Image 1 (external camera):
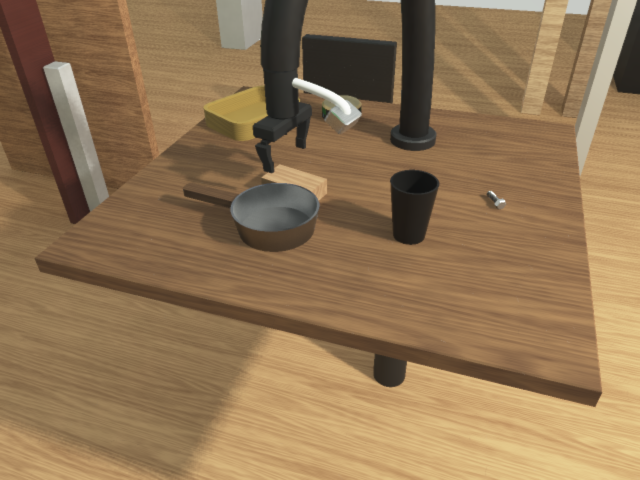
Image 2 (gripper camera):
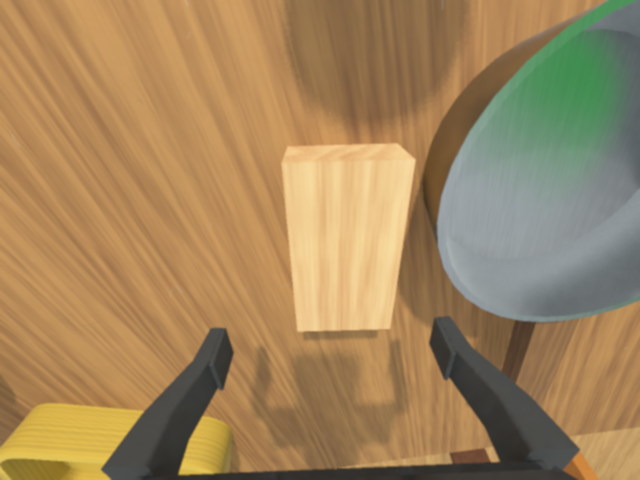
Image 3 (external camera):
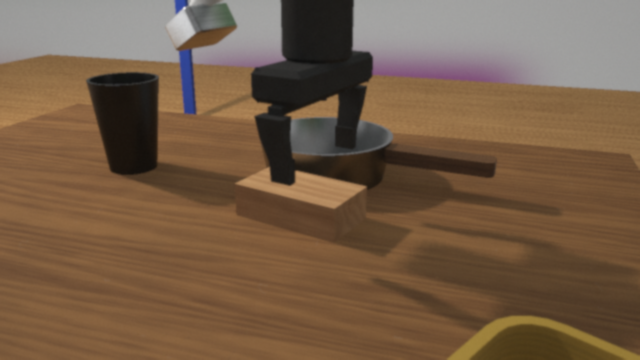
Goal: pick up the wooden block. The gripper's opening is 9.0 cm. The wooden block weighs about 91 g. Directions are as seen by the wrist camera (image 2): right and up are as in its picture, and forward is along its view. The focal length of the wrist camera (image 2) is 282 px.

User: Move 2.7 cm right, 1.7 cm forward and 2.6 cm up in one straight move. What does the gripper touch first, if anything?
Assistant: The pan

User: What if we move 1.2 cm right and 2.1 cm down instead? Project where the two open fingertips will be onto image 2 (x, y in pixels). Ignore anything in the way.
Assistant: (257, 387) and (458, 378)

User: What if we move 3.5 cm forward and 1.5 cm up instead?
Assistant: (249, 293) and (406, 285)

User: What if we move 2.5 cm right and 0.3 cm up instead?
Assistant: (286, 333) and (487, 324)
